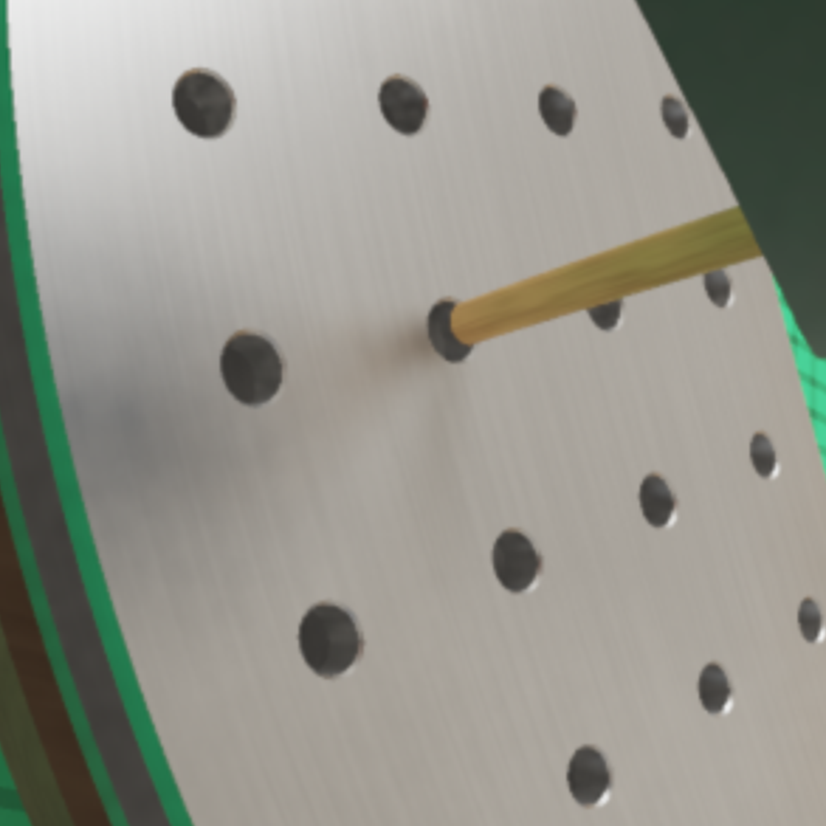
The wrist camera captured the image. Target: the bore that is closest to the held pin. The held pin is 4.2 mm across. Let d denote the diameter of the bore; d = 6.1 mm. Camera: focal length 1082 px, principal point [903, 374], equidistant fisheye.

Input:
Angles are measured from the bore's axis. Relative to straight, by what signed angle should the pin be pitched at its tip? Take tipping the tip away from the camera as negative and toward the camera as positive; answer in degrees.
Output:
+5°
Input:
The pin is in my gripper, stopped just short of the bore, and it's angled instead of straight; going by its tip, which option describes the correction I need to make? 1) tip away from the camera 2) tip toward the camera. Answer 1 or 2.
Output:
2
